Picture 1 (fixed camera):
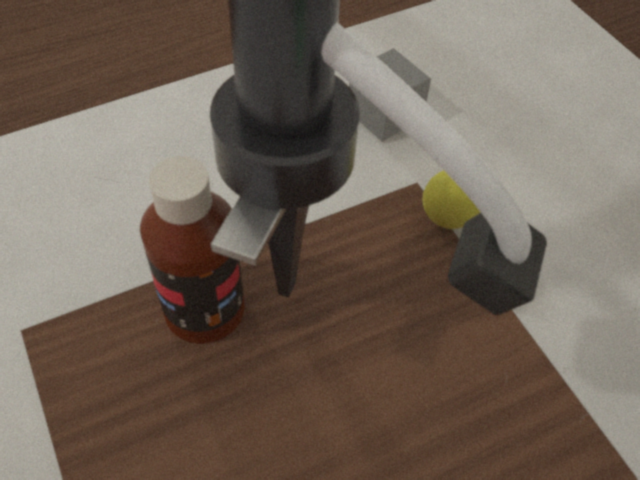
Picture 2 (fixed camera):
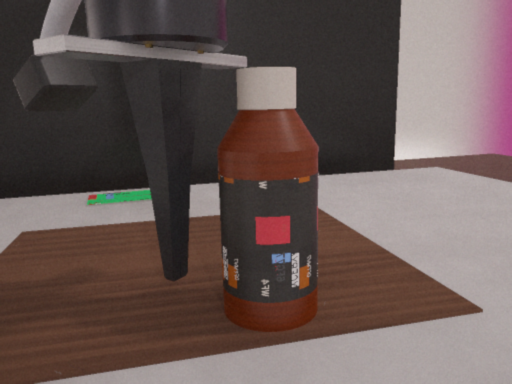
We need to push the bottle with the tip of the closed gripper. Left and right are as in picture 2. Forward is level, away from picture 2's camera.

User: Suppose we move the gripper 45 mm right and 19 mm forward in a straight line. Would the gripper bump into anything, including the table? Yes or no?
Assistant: Yes
